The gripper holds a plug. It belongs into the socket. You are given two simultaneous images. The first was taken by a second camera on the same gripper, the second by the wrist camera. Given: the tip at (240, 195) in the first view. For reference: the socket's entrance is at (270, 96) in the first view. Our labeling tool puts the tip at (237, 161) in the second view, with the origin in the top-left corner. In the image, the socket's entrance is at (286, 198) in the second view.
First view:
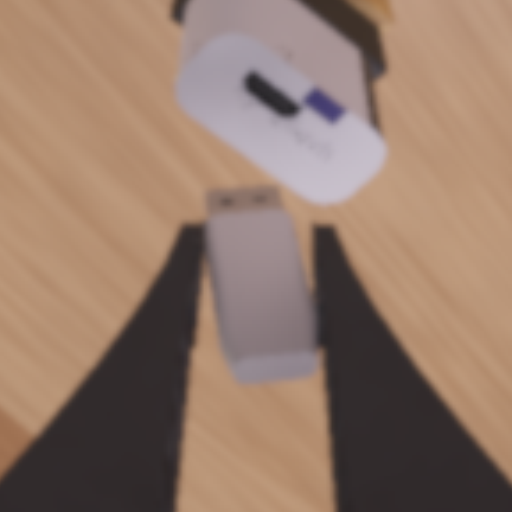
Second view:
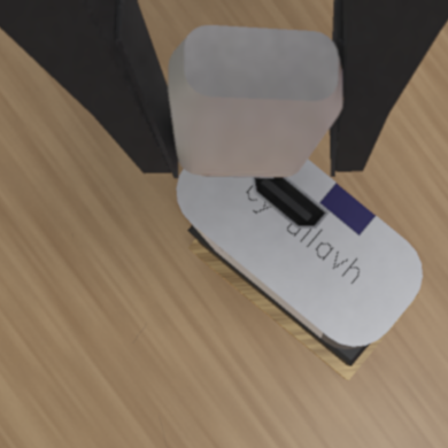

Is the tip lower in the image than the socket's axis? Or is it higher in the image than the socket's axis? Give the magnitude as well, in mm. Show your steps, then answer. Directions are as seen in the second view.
Tip at (237, 161), socket at (286, 198)
Gap along the axis ≈ 33.2 mm
Pushed straight in, it lands at (255, 208)
Its miss has a component of 10.9 px down in the image
Scale that way ≈ 5.37 px/mm
Offset = 10.9 / 5.37 = 2.0 mm
Answer: 2.0 mm lower

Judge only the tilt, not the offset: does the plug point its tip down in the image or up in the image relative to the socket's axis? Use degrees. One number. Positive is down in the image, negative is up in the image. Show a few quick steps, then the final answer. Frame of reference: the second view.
Tip at (237, 161)
30 mm back along its center line: (252, 104)
If it were straight, that would be at (209, 84)
The difference has a component of 18.1 px down in the image
At about 9.63 px/mm, that's 18.1 / 9.63 = 1.9 mm
Its tail end leans asin(1.9 / 30) = 4° that way, so its tip points up in the image
Answer: -4

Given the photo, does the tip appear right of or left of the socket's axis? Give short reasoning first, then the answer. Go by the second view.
Tip at (237, 161), socket at (286, 198)
Gap along the axis ≈ 33.2 mm
Pushed straight in, it lands at (255, 208)
Its miss has a component of 30.5 px left
Scale that way ≈ 5.43 px/mm
Offset = 30.5 / 5.43 = 5.6 mm
Answer: Left

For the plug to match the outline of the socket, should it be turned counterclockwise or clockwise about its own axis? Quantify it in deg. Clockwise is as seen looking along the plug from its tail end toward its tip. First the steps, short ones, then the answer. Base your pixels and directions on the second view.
Across its tip, its midline runs from (187, 160) to (287, 162)
Matched to the socket, that would run from (199, 127) to (276, 194)
So it's rolled about 41° counterclockwise
Answer: 41° clockwise

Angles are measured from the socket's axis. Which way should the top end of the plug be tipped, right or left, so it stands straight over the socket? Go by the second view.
It should be tipped left.

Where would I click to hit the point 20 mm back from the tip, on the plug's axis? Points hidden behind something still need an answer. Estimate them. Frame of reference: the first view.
(255, 268)

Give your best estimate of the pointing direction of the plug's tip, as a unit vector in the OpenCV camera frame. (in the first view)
[-0.13, -0.61, 0.78]

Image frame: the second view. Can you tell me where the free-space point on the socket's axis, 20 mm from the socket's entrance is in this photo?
(281, 171)

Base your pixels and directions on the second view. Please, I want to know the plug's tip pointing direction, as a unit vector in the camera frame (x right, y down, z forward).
[-0.19, -0.02, 0.98]

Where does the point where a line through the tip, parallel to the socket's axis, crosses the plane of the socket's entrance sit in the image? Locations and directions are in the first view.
(244, 104)

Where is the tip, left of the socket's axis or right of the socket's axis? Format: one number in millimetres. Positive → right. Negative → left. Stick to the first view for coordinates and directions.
-5.6
